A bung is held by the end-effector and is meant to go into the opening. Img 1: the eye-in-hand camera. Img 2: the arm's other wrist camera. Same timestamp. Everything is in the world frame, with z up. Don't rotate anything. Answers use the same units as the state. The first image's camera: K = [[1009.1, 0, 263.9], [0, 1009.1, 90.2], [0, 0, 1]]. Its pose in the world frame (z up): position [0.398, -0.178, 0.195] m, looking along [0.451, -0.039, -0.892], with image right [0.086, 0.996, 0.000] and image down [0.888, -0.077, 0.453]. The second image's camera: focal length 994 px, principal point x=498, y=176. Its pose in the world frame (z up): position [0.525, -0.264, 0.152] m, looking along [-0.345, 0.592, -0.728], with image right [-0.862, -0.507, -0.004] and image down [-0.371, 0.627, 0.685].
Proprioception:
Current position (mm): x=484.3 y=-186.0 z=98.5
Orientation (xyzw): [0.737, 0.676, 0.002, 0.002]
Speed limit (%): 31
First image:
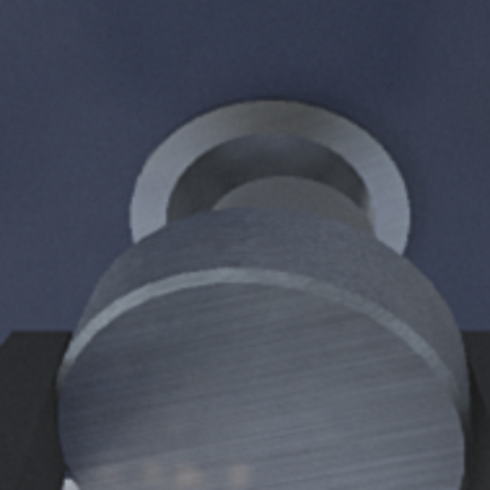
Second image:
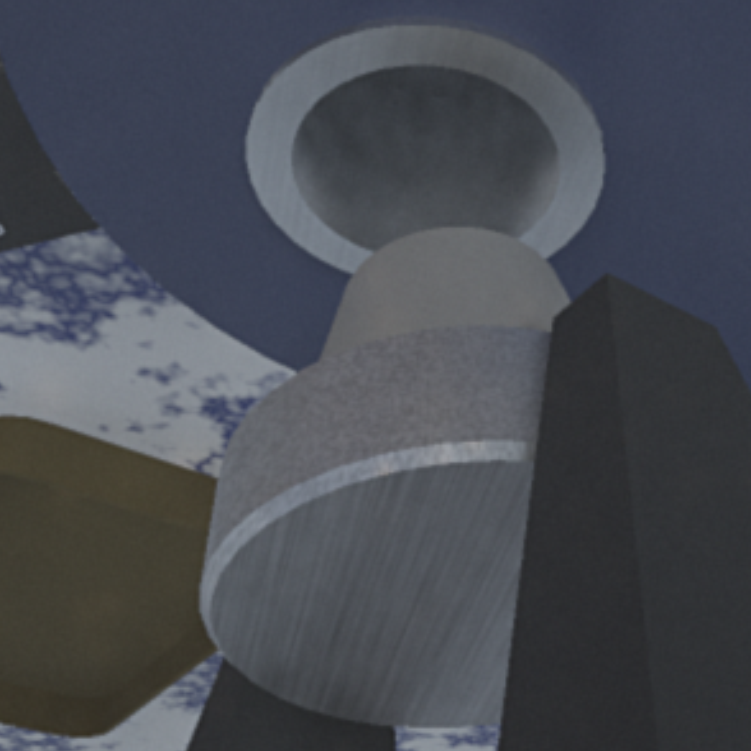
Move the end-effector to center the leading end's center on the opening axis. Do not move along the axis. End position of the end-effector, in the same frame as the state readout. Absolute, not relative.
x=490.6 y=-189.2 z=98.5

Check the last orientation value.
[0.737, 0.676, 0.002, 0.002]
